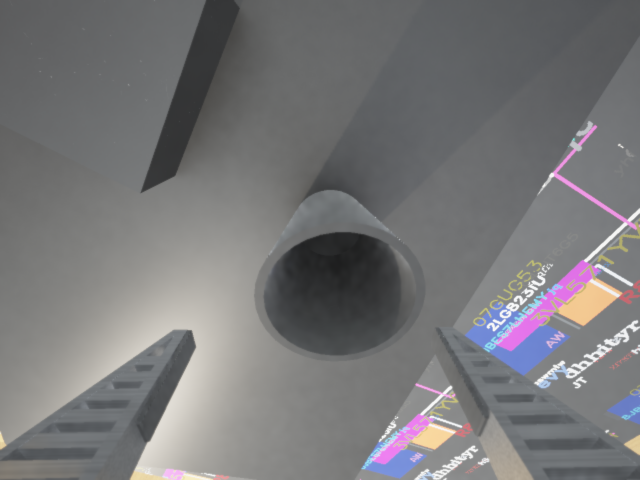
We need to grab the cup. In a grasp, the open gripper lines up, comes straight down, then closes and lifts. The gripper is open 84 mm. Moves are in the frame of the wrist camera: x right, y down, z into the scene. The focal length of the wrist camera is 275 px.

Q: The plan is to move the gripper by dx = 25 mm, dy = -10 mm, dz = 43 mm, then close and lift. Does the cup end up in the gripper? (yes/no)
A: no

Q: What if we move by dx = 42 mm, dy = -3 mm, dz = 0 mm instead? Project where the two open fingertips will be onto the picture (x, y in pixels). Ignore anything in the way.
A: (313, 329) and (548, 326)

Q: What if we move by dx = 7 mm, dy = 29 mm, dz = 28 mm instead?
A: (237, 379) and (421, 376)

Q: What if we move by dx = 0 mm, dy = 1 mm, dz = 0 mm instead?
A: (193, 340) and (430, 337)
